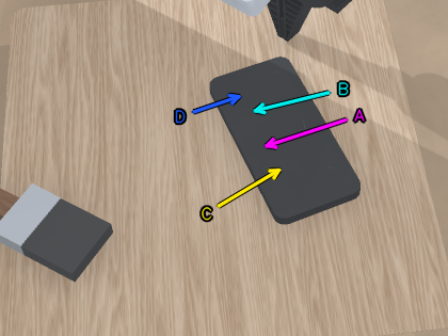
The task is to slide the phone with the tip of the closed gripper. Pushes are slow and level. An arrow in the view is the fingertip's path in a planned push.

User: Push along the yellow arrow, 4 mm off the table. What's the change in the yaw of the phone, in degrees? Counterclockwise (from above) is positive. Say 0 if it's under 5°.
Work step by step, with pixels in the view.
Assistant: The push goes from (218, 205) to (279, 170).
In the view, it goes mostly right.
The center of mass is at (282, 136).
The push's line passes below the center of mass.
Pushing right, below the center of mass, turns it counterclockwise.
Answer: 16
